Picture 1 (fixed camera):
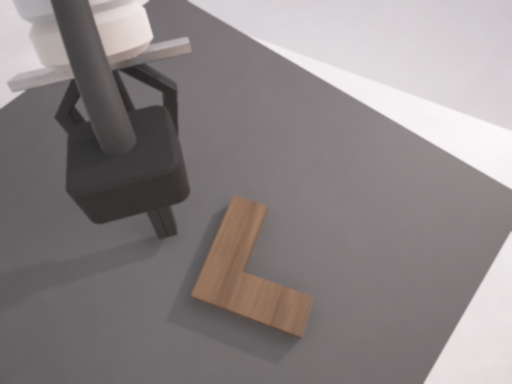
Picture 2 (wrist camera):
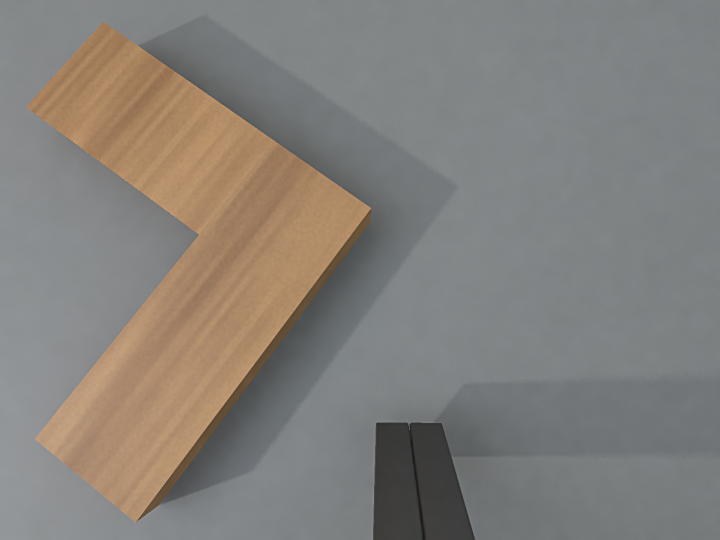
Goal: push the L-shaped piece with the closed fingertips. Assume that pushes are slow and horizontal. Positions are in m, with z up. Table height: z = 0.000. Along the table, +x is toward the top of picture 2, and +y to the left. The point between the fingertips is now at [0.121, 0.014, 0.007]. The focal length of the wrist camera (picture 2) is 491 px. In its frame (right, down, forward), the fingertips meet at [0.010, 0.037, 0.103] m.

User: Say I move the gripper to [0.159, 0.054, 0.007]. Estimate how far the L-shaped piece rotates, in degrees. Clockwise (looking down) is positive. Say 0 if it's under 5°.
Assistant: 0

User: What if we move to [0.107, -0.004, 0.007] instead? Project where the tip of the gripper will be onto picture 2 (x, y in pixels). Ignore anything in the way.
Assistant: [498, 521]

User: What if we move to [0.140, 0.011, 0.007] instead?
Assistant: [421, 359]
